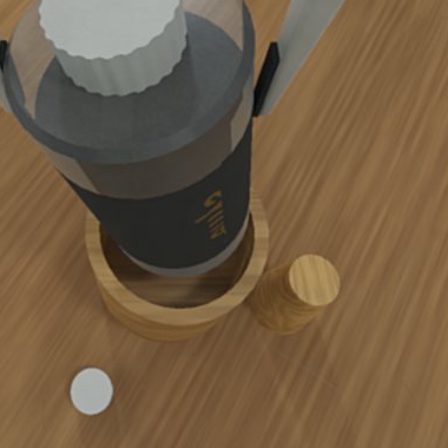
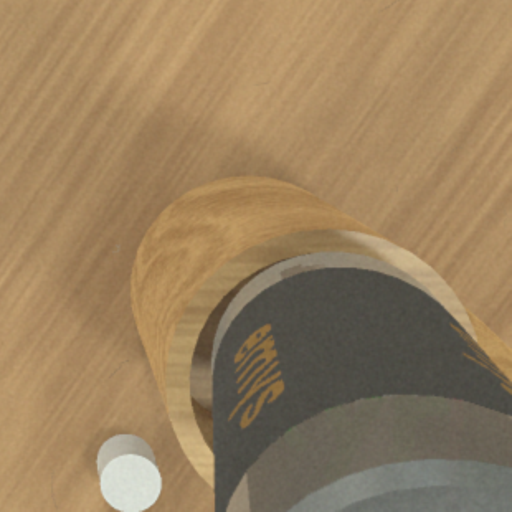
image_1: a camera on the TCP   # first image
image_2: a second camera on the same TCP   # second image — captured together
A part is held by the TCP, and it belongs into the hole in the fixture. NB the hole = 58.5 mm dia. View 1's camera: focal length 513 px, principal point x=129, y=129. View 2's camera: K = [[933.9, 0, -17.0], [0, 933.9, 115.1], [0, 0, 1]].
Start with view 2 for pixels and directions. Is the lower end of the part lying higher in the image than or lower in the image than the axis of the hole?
higher
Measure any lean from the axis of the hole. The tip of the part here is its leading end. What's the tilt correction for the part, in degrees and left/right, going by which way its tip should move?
10.5° left
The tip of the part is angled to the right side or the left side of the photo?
It is angled to the right side.
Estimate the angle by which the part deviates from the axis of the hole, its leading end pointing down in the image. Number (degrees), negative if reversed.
0.4
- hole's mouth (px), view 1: x=176, y=227
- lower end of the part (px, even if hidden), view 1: x=178, y=208
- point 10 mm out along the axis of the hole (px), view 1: x=178, y=219
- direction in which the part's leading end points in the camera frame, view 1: [0.19, 0.45, 0.87]
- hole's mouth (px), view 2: x=322, y=382
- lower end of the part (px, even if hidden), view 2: x=334, y=367
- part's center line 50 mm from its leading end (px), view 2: x=375, y=473
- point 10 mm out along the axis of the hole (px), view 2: x=337, y=400
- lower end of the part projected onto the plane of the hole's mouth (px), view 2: x=325, y=357
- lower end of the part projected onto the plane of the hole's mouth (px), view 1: x=177, y=213
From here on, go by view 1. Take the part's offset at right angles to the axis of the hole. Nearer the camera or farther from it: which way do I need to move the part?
Nearer the camera.
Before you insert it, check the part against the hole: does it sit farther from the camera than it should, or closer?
Farther
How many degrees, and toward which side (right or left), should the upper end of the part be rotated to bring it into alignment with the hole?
10.2° to the right
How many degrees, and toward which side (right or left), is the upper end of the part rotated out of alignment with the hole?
10.2° to the left
